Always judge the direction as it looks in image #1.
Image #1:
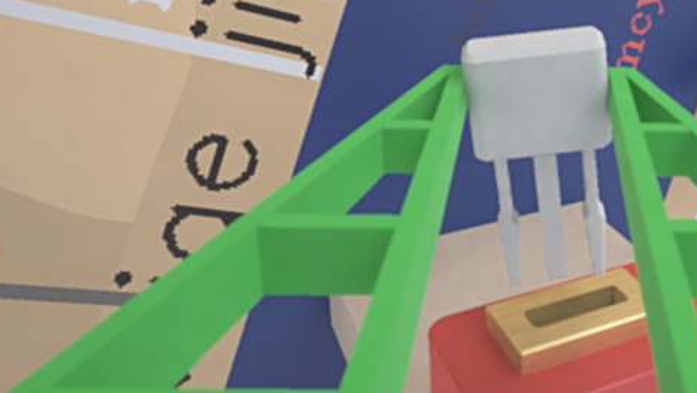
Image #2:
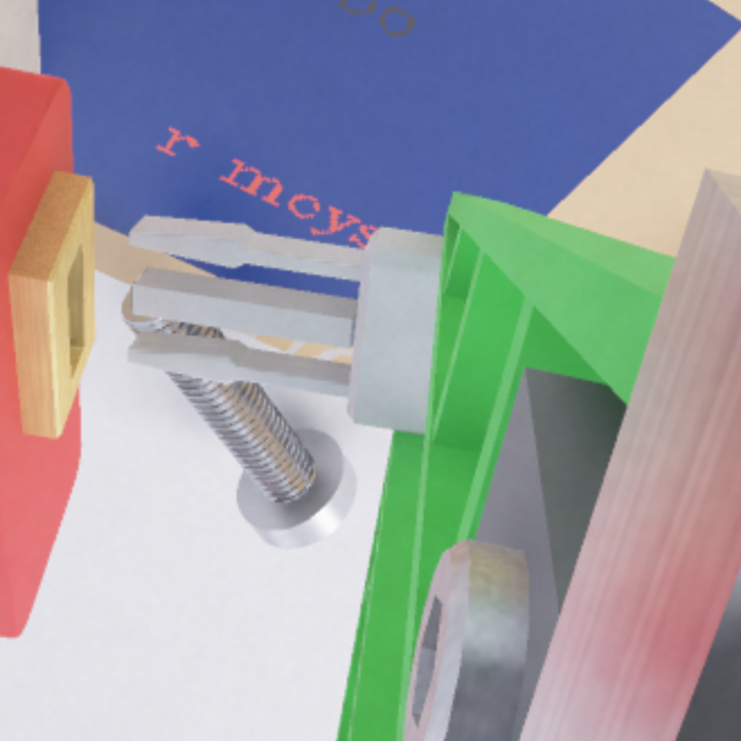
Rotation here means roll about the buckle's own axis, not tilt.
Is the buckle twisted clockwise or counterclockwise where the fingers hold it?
counterclockwise

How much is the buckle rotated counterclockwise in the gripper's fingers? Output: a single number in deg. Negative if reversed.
+4
